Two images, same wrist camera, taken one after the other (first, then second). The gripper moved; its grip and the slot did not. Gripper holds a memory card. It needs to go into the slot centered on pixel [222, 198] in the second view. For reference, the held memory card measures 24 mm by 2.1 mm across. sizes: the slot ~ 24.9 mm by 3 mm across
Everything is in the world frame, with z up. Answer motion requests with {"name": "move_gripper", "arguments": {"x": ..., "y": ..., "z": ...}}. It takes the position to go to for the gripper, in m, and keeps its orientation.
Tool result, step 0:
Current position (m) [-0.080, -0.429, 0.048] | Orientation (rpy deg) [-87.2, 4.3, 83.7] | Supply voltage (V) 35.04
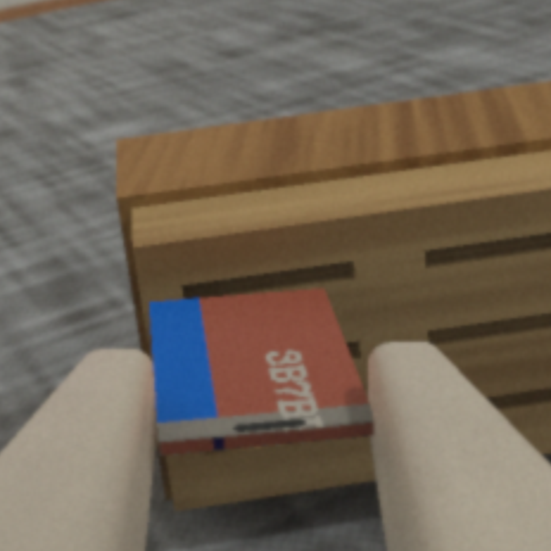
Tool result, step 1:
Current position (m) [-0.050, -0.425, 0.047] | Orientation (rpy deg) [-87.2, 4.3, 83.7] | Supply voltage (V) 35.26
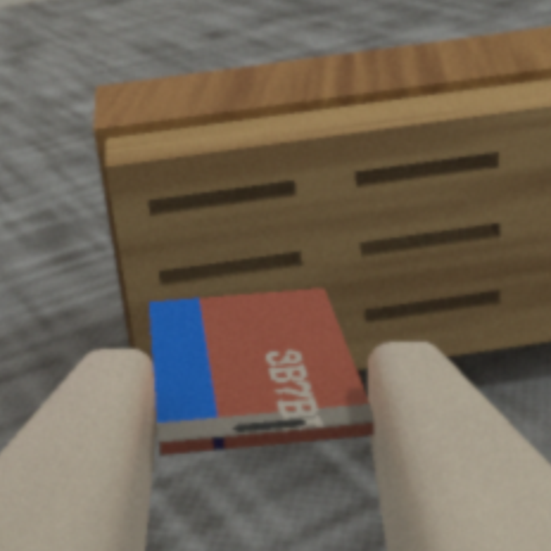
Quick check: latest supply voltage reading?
35.26 V
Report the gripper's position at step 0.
[-0.080, -0.429, 0.048]
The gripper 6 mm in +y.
{"name": "move_gripper", "arguments": {"x": -0.050, "y": -0.419, "z": 0.047}}
